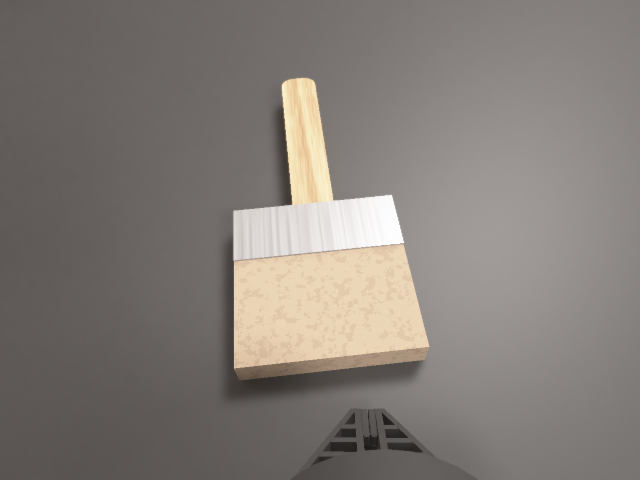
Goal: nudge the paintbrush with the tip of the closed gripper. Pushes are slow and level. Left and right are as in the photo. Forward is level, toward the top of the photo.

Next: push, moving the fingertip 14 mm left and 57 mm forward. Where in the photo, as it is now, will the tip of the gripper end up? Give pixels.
[325, 272]

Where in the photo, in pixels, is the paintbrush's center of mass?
[316, 230]

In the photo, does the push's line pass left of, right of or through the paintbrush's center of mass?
Through it

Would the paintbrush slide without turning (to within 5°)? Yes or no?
Yes
